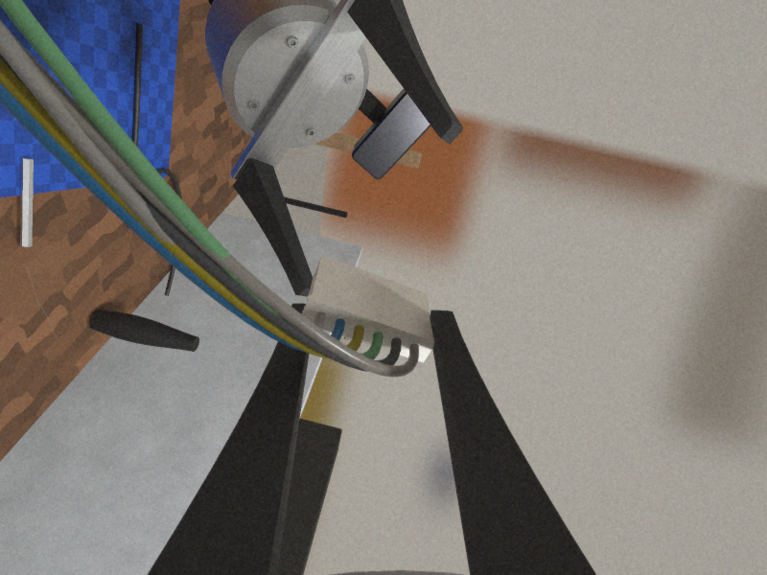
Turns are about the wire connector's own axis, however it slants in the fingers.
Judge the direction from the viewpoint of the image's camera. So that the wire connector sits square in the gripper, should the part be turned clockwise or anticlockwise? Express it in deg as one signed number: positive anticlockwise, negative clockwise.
18

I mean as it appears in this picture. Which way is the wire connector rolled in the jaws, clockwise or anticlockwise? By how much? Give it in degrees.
18° clockwise

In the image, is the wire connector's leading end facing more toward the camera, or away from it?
Away
